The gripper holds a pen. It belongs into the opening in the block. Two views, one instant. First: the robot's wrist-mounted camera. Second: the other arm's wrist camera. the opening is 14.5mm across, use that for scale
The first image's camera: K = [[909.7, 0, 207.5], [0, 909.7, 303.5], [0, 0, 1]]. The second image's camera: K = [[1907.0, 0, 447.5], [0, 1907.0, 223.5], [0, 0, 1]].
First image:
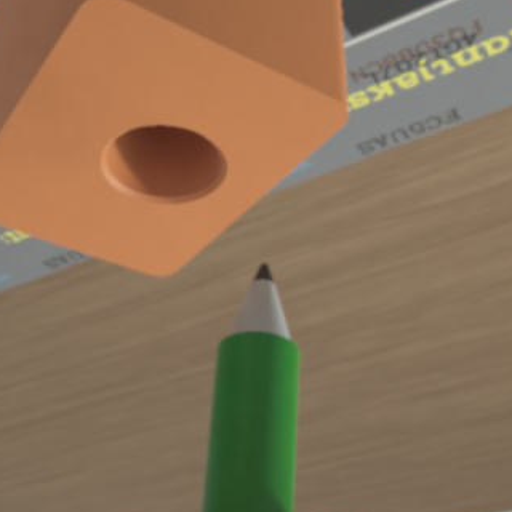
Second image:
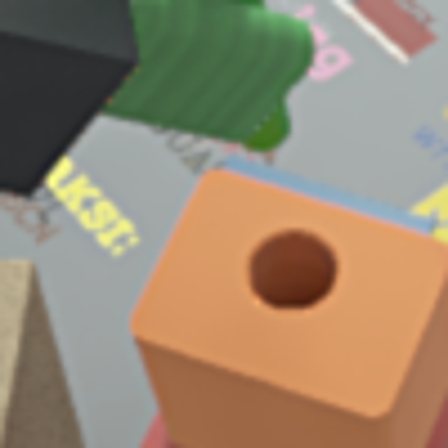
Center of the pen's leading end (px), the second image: (270, 161)
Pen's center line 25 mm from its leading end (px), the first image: (250, 469)
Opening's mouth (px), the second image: (292, 270)
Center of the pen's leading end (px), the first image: (264, 265)

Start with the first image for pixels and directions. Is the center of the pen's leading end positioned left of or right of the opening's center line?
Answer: Right

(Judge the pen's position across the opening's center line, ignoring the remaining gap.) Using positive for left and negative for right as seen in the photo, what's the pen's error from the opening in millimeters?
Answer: -12 mm

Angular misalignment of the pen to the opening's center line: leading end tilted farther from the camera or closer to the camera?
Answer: Farther

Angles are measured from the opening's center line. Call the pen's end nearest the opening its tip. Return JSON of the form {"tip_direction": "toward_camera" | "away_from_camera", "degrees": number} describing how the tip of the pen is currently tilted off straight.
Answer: {"tip_direction": "away_from_camera", "degrees": 2}
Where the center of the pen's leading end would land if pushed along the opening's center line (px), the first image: (263, 167)
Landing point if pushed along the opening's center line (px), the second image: (278, 206)
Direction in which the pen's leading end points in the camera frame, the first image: [0.09, -0.85, 0.52]
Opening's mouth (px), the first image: (163, 167)
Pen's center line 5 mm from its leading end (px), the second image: (266, 146)

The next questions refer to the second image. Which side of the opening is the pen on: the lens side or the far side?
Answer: the far side

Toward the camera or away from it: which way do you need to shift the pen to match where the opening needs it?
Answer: Toward
